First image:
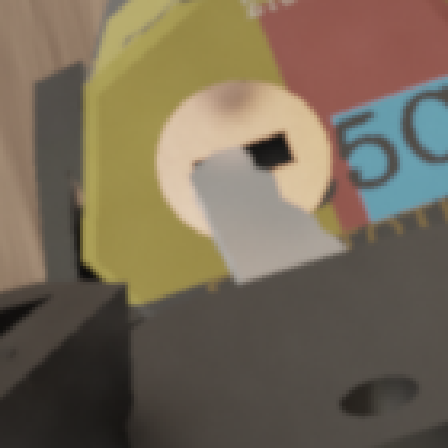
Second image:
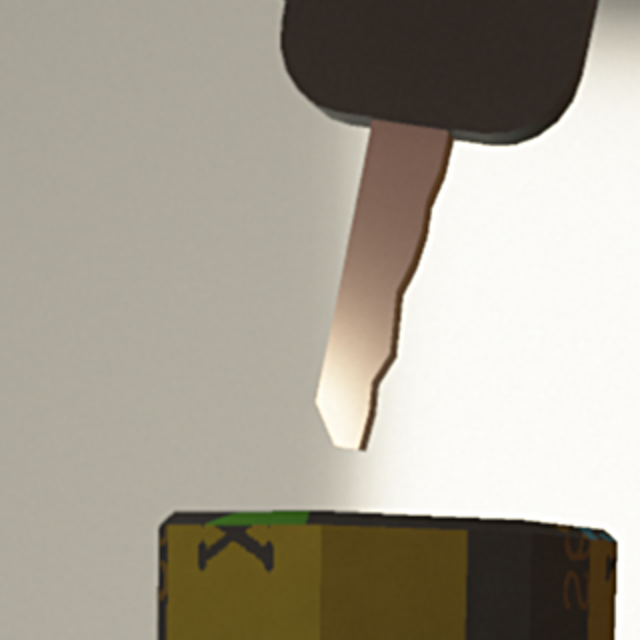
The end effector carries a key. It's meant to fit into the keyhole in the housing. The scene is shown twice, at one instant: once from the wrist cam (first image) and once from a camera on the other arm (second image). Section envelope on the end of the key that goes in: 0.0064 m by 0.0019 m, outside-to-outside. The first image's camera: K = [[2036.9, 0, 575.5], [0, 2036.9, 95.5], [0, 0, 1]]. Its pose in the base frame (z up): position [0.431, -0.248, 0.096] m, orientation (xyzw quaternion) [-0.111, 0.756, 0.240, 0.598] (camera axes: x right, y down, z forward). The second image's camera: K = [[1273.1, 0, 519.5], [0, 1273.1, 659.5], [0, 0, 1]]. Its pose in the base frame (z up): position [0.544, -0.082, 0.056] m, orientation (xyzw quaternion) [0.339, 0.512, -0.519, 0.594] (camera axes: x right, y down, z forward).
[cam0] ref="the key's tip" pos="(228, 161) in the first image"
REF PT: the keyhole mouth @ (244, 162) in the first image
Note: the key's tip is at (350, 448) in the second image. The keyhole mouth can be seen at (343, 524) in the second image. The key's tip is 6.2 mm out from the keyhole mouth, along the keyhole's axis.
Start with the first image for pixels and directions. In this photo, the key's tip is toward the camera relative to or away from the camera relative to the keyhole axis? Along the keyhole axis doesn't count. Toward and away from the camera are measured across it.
toward
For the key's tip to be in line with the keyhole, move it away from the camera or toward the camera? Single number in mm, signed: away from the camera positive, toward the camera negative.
+2.3
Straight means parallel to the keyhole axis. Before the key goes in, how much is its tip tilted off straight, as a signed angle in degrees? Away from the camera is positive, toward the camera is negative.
+3°
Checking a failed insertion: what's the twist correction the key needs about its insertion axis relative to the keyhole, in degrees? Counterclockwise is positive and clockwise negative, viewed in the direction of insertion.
7°
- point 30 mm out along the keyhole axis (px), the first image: (241, 336)
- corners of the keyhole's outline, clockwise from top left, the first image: (190, 162), (284, 129), (297, 161), (204, 195)
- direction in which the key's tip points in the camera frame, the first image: [-0.33, -0.26, 0.91]
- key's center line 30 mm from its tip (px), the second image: (427, 63)
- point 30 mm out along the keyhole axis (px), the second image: (350, 130)
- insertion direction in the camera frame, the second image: [-0.03, 1.00, 0.06]
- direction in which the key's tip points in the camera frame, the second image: [-0.21, 0.97, 0.10]
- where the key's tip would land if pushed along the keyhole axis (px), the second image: (349, 526)
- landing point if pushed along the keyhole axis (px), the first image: (229, 132)
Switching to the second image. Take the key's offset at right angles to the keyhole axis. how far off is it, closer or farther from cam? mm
farther, 2.5 mm
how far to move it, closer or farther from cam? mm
closer, 2.5 mm
